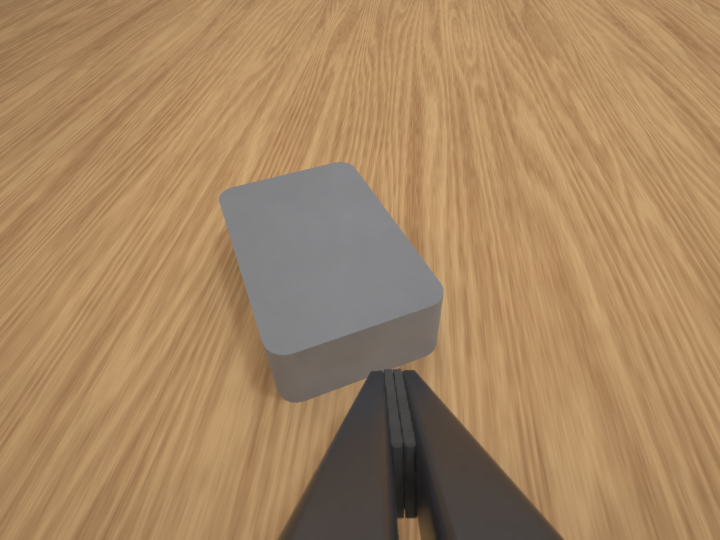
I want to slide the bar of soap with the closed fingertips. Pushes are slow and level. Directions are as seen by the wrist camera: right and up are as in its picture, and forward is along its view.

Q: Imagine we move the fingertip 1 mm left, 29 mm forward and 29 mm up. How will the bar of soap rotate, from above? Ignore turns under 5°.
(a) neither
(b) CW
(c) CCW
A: c
